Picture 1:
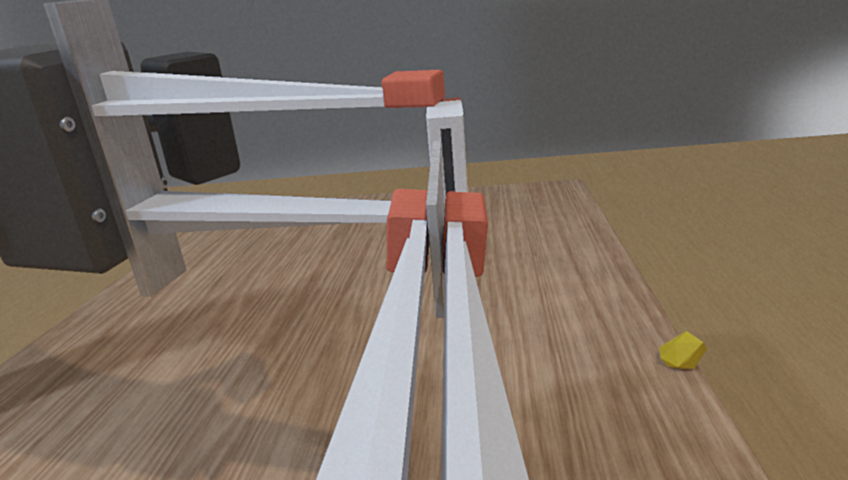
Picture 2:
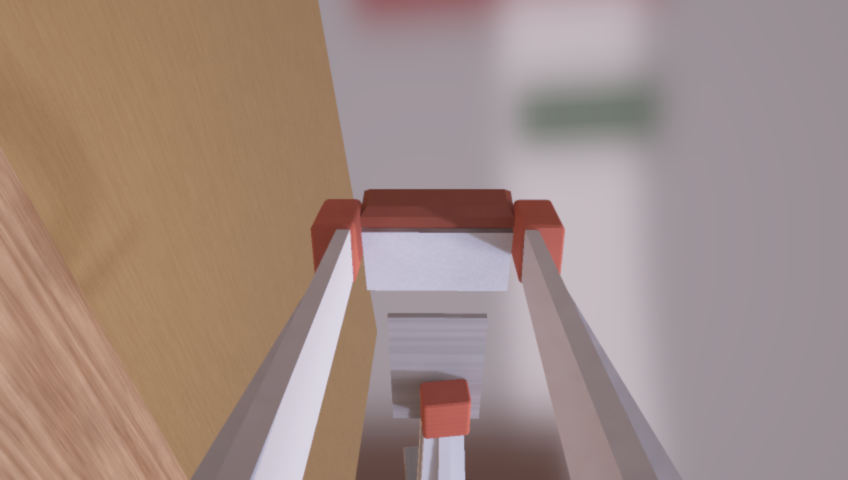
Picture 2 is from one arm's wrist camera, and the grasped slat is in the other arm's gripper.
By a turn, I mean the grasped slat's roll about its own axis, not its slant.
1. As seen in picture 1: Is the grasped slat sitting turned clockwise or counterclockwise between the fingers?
counterclockwise
